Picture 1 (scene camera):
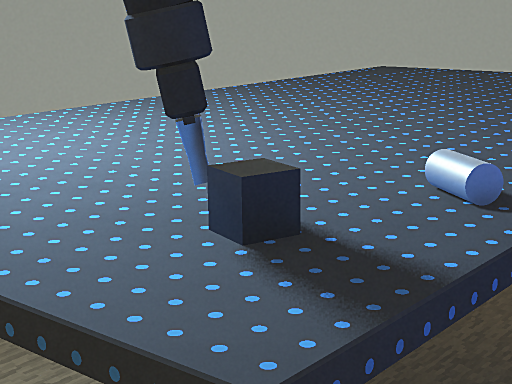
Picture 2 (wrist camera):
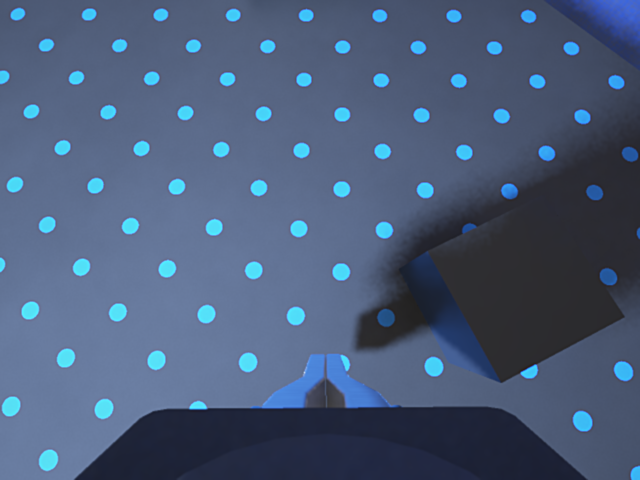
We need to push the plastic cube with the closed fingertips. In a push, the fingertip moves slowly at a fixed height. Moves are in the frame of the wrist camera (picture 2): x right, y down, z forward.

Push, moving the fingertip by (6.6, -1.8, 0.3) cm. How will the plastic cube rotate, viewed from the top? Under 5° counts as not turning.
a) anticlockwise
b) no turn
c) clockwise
a
